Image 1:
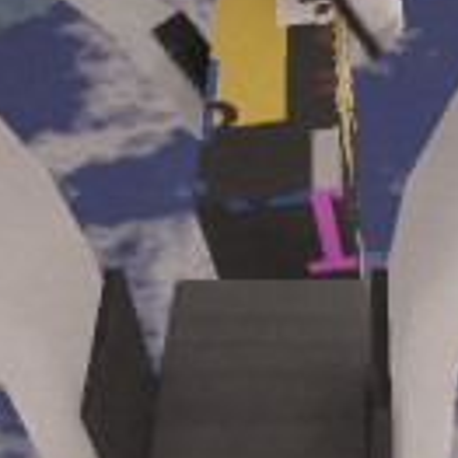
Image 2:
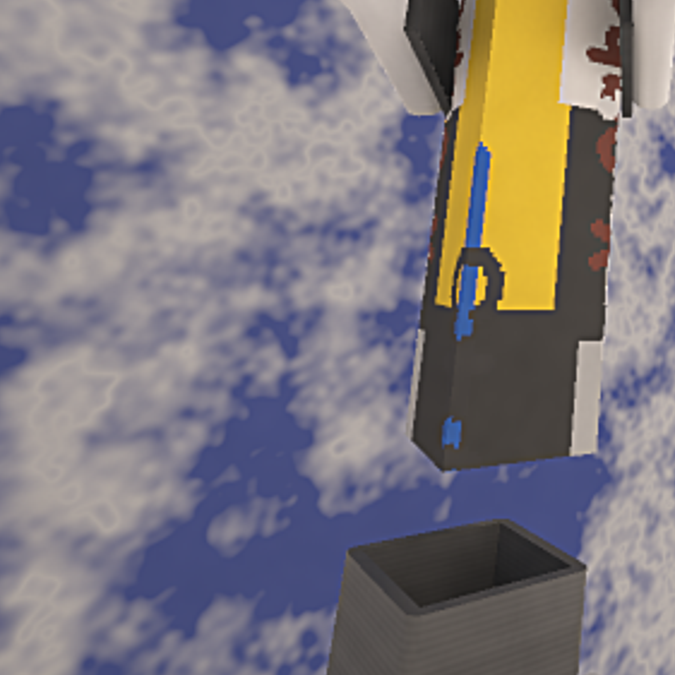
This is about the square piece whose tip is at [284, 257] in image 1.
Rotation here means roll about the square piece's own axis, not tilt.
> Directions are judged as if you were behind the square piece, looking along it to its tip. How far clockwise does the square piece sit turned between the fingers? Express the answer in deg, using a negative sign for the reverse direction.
-28

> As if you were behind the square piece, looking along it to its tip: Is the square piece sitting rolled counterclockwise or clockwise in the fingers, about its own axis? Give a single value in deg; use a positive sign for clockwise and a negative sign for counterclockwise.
-28
